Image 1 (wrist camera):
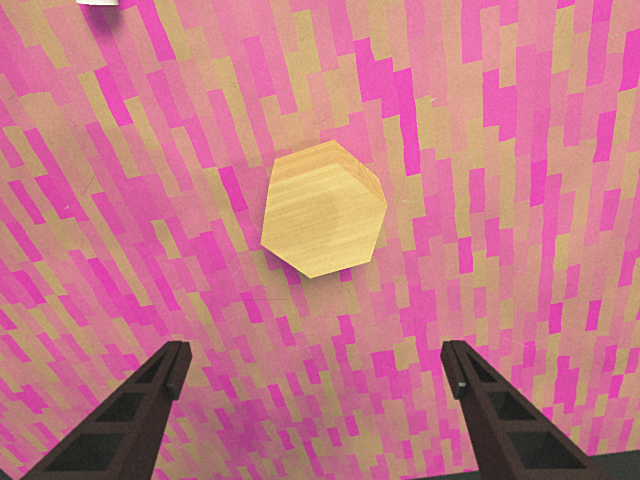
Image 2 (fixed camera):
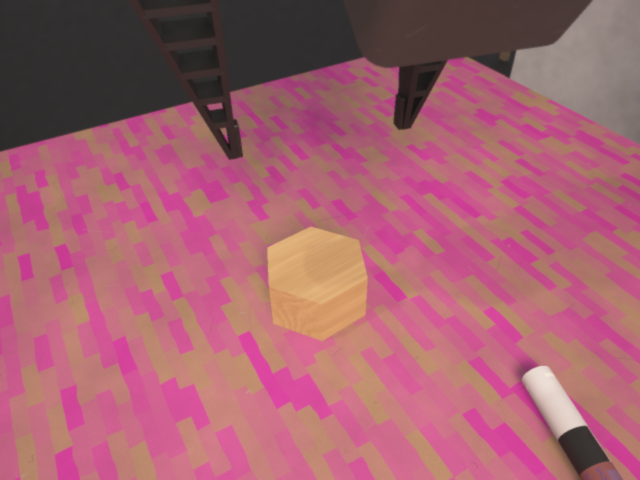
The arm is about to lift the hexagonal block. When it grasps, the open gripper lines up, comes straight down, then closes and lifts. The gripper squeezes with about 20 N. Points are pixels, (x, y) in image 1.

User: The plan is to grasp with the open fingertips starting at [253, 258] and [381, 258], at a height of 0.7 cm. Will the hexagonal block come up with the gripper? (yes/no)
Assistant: no
